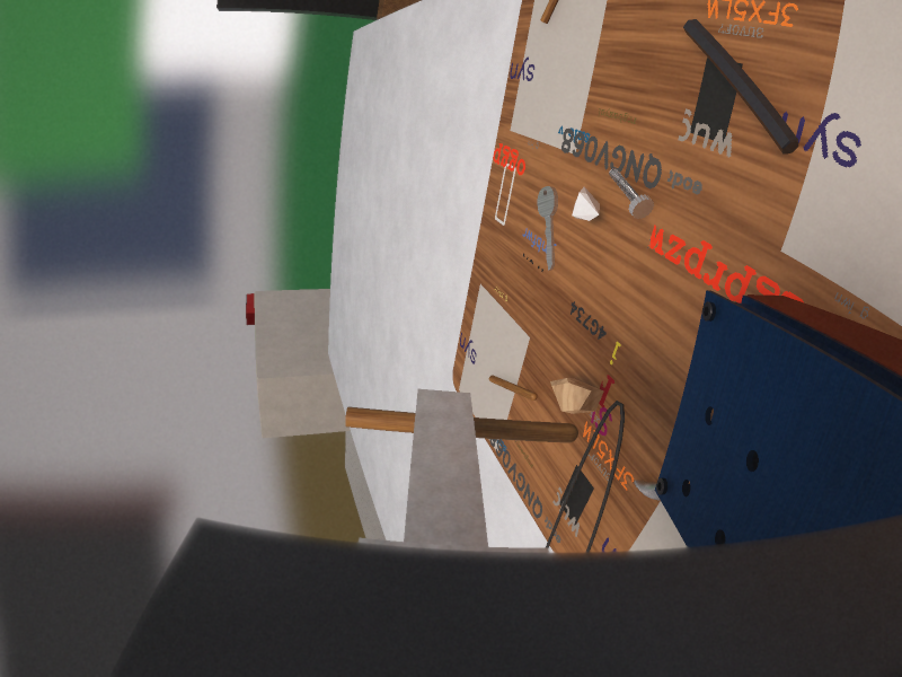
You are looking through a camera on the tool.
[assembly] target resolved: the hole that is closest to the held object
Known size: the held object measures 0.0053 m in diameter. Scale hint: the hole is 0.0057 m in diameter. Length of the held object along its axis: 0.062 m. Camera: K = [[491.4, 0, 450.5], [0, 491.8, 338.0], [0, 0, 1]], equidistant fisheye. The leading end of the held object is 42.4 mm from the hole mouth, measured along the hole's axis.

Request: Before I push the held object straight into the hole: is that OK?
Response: No. Shift the held object 6.1 mm up in the image and 1.1 mm away from the camera. Then guide it straight in.
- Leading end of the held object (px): (577, 433)
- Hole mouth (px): (709, 415)
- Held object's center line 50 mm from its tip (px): (390, 420)
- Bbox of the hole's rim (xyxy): [705, 406, 714, 425]
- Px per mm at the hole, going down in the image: 3.4
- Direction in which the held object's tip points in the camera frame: [1.00, 0.09, 0.05]
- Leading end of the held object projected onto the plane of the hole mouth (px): (710, 436)
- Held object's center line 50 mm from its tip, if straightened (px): (391, 421)
